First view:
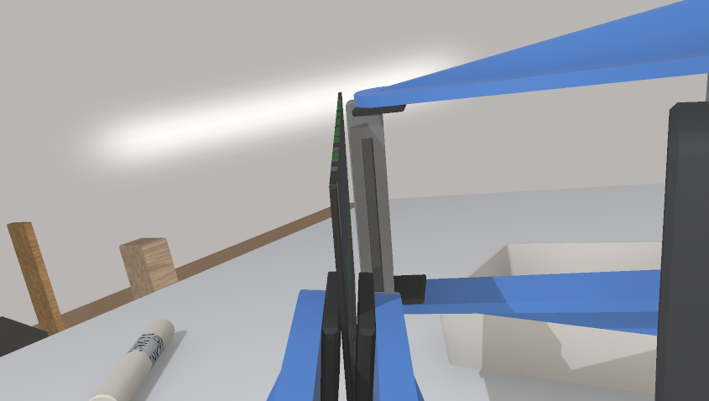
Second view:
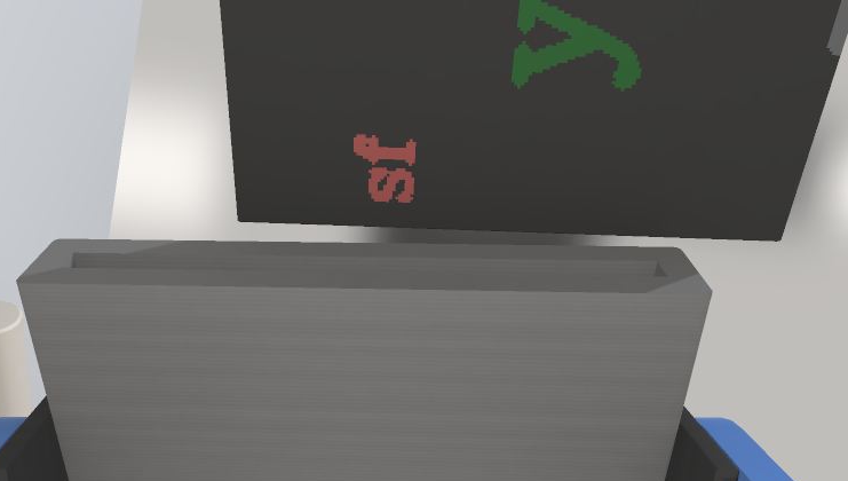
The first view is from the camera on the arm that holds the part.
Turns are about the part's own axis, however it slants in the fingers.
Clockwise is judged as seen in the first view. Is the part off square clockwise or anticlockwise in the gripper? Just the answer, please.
anticlockwise
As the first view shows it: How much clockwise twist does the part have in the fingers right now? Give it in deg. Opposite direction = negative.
-5
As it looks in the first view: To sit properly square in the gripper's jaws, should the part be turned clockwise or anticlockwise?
clockwise
